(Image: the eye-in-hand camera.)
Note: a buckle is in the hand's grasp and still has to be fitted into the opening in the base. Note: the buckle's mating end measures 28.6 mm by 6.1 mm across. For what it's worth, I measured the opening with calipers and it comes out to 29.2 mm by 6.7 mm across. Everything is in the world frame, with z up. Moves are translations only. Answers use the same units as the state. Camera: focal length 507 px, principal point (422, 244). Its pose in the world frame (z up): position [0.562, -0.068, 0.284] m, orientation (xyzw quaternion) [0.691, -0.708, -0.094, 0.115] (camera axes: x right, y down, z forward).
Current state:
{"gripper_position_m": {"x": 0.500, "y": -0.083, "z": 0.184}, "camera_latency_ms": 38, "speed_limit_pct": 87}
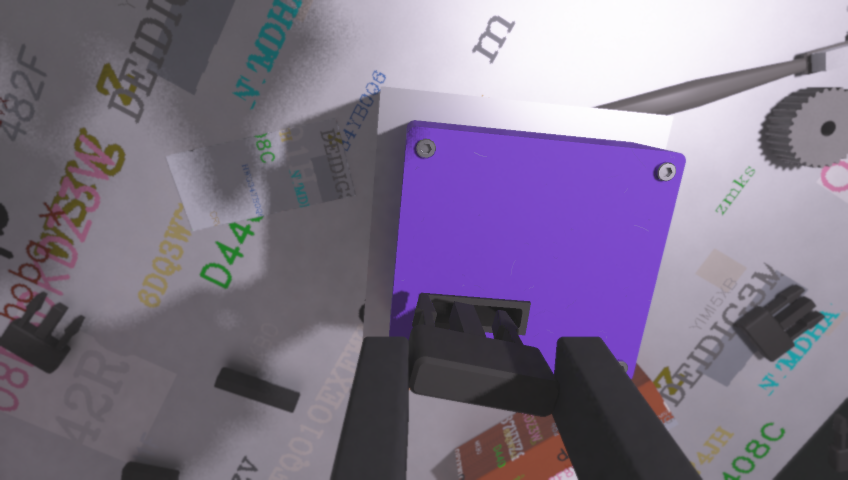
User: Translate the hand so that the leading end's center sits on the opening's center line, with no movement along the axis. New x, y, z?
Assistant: {"x": 0.495, "y": -0.088, "z": 0.184}
